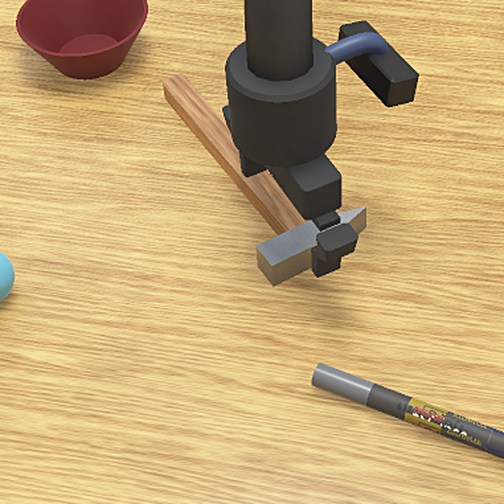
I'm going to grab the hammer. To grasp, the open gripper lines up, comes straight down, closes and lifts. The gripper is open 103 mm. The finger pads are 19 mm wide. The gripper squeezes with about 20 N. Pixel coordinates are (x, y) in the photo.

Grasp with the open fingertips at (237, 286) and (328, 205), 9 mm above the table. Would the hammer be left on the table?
No
